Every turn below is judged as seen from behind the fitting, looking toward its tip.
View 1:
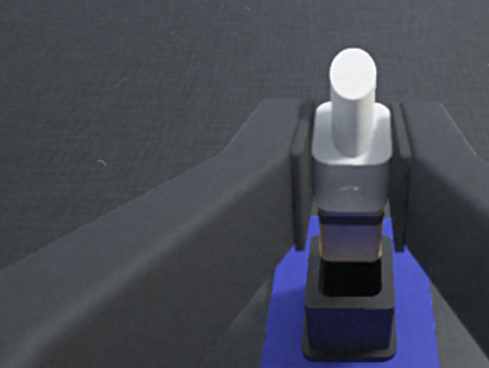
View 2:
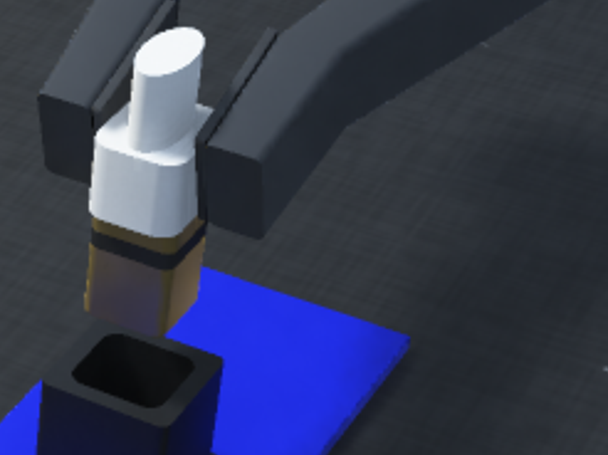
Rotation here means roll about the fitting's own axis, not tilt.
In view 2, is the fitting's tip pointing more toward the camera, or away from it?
Away
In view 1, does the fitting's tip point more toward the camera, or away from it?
Away
